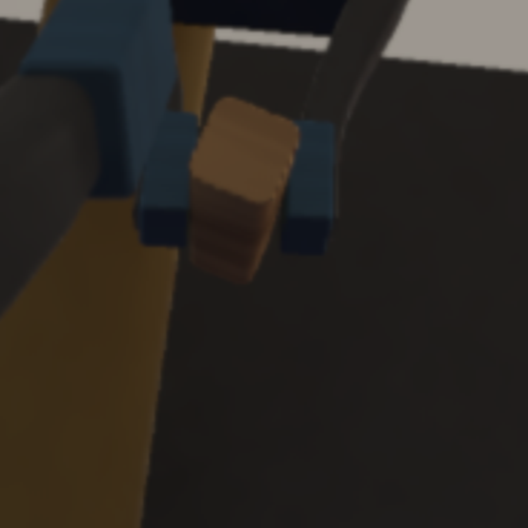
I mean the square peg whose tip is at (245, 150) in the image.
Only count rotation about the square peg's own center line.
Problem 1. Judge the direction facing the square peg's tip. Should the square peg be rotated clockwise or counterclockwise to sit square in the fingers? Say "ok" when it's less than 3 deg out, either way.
counterclockwise
